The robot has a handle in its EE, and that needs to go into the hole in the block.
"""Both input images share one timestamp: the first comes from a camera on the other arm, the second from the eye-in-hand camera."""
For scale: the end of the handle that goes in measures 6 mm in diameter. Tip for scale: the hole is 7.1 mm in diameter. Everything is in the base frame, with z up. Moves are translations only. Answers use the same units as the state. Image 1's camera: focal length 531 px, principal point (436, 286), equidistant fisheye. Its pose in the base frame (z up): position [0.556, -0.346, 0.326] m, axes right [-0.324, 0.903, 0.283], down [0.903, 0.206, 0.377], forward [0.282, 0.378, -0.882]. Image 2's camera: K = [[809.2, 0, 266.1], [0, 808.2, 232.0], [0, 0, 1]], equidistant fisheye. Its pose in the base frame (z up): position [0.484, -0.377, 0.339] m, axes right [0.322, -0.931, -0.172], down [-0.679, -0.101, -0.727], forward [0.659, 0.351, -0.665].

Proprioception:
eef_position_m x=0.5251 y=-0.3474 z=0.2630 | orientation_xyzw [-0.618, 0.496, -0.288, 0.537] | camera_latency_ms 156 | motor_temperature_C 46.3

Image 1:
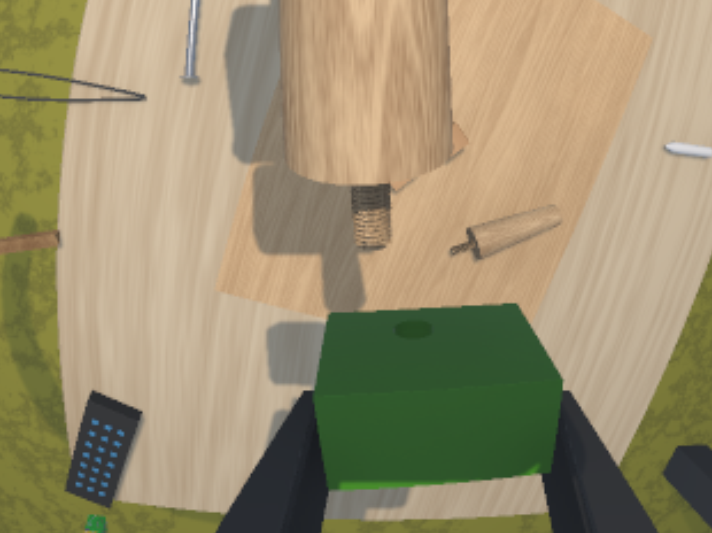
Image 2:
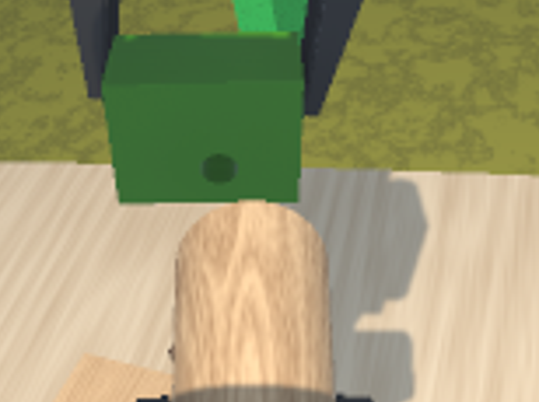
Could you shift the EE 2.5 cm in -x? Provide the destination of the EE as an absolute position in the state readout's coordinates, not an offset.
x=0.5001 y=-0.3474 z=0.2630
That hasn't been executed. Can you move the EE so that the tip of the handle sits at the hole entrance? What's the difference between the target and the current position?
x=0.0131 y=0.0112 z=0.0007
